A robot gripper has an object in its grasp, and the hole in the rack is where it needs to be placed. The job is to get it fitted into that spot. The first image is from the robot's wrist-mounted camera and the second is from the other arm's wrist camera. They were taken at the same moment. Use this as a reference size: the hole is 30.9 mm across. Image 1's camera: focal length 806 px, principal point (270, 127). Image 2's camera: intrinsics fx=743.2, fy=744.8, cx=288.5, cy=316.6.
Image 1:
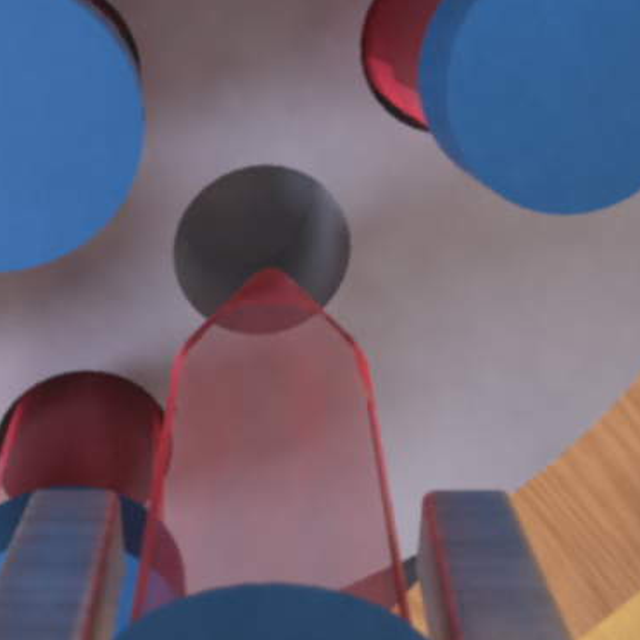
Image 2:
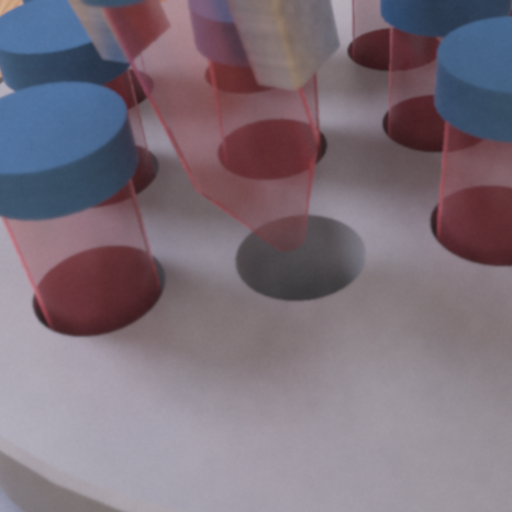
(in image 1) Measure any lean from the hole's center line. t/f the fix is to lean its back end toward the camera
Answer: true
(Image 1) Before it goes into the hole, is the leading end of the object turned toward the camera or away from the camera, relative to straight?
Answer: toward
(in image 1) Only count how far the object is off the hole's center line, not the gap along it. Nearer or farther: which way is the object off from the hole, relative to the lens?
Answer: Farther
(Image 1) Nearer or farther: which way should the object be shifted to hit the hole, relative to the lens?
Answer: Nearer
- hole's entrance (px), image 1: (263, 251)
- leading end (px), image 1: (270, 285)
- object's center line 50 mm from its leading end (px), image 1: (270, 549)
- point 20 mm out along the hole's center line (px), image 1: (281, 299)
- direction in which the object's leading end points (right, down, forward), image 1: [0.00, -0.38, 0.92]
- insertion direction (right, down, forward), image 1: [-0.14, -0.20, 0.97]
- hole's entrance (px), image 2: (300, 255)
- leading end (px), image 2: (290, 241)
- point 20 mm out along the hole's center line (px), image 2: (294, 185)
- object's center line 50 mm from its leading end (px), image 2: (205, 43)
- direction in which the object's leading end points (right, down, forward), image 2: [0.30, 0.63, 0.72]
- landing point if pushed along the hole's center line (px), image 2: (292, 263)
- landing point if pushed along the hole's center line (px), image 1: (265, 270)
